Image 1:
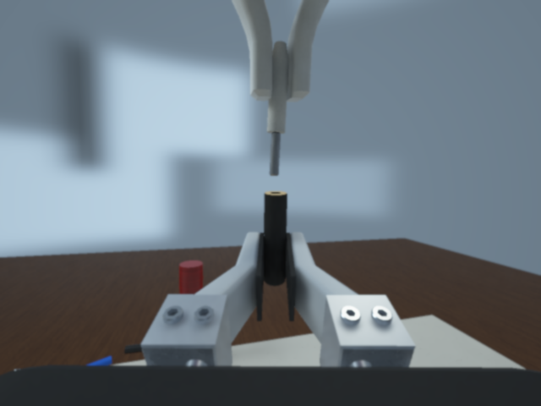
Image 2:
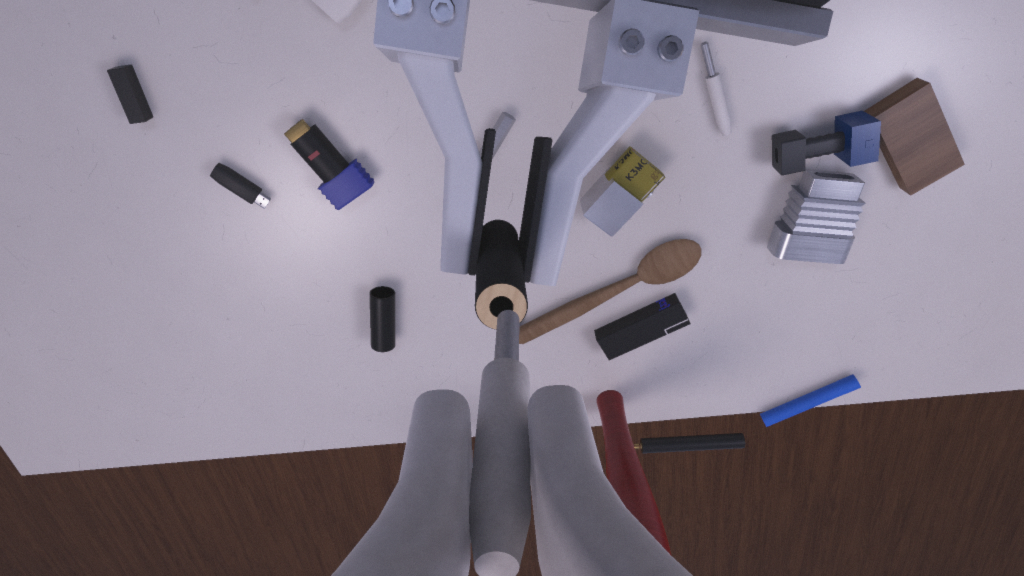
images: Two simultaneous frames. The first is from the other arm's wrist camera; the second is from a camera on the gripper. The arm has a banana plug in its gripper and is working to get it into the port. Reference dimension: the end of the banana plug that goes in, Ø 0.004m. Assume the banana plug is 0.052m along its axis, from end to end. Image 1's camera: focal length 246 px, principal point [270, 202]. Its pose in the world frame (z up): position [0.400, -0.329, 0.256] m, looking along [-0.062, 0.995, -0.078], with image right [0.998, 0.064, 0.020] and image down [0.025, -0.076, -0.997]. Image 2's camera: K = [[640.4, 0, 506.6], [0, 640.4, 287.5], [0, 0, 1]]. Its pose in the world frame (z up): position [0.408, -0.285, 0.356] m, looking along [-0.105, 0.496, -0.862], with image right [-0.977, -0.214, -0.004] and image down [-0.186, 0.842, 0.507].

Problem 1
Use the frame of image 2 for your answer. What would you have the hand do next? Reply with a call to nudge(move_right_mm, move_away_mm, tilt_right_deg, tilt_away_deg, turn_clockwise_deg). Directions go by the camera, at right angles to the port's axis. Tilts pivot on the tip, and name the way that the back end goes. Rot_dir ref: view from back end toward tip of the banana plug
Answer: nudge(-1.2, 1.2, 3, -6, 0)

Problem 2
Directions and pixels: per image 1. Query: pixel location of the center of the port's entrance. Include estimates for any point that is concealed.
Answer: [275, 192]

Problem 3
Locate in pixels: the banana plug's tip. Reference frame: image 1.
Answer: [273, 175]

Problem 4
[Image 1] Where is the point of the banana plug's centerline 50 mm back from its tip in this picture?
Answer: [280, 50]

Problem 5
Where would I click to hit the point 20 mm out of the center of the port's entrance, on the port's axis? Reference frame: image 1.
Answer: [276, 145]

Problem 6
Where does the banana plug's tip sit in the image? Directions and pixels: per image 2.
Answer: [508, 317]

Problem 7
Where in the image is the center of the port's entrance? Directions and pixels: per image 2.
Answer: [501, 307]

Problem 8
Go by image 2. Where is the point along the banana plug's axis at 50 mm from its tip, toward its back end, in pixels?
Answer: [497, 549]

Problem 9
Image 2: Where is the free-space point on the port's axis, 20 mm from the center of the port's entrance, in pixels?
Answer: [504, 357]

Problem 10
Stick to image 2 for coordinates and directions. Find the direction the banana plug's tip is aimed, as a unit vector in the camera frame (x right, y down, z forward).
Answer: [0.03, -0.47, 0.88]

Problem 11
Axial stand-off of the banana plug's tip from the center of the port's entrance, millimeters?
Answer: 7.6 mm

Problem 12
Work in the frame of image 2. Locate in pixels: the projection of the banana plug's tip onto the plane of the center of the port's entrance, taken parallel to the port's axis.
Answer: [507, 300]

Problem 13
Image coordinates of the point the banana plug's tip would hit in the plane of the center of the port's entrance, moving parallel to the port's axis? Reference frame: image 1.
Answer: [273, 193]

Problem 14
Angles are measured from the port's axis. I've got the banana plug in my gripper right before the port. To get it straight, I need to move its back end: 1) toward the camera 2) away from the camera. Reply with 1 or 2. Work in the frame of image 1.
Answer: 1

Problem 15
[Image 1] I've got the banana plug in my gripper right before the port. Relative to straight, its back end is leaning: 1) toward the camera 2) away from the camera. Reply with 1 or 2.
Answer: 2
